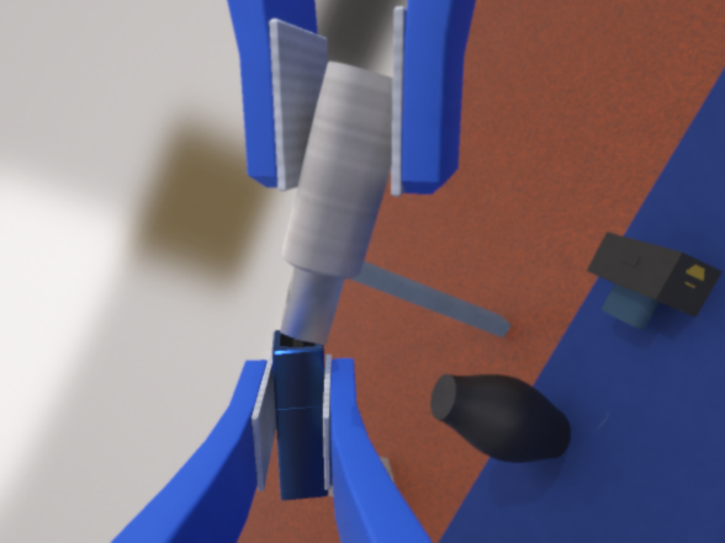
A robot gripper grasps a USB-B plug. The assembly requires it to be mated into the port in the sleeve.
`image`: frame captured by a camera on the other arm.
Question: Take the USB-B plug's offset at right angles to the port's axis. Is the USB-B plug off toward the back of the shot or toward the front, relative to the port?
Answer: Toward the front
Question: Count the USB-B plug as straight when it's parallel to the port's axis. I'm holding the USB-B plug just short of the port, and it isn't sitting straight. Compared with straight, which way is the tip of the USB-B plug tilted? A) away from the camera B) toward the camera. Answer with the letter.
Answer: A
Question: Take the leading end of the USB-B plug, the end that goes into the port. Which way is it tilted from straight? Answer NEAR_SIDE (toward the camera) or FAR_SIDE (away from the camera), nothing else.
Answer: FAR_SIDE
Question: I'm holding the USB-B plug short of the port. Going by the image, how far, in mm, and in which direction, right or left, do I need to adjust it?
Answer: 1 mm, left
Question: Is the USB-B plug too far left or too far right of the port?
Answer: right
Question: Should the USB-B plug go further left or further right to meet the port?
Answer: left
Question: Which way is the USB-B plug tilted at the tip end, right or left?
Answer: Left
